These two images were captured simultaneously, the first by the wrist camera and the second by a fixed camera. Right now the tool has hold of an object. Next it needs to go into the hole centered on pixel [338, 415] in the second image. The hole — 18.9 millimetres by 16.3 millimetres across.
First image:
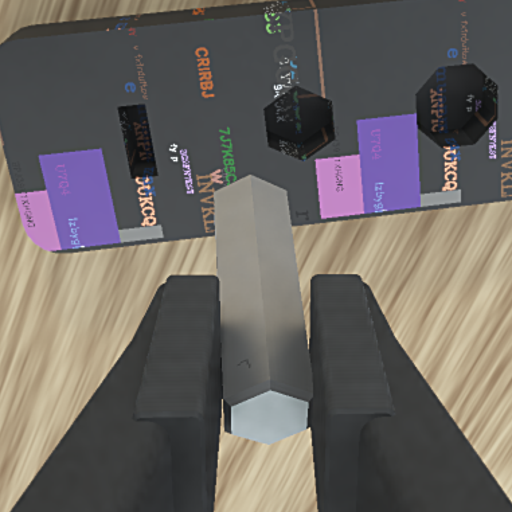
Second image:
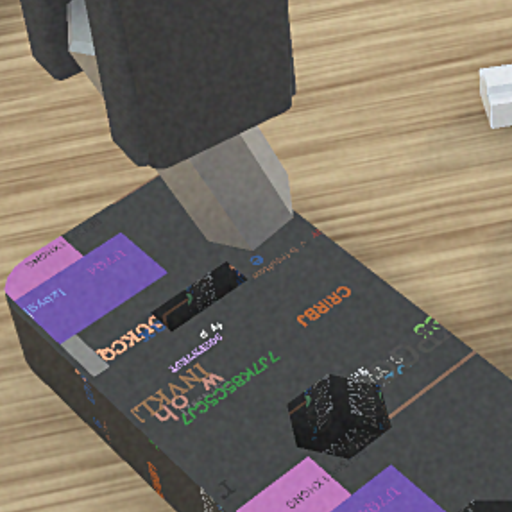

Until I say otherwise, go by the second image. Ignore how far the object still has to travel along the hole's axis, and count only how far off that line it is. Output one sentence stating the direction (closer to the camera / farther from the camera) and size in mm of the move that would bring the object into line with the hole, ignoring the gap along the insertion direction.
Move it 9.4 mm closer to the camera.
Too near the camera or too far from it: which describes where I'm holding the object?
Too far from it.
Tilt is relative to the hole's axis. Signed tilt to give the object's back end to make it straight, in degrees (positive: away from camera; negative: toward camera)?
+10°
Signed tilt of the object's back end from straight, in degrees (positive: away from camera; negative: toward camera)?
-10°
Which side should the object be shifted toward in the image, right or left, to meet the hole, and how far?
Right, 9.7 mm
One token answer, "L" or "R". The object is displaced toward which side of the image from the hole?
L
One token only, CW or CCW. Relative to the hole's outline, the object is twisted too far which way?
CW
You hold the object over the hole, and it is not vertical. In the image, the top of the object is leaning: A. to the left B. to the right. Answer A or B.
A
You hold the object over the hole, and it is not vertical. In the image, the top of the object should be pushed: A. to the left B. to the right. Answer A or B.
B
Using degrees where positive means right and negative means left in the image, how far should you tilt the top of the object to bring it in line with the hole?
15°
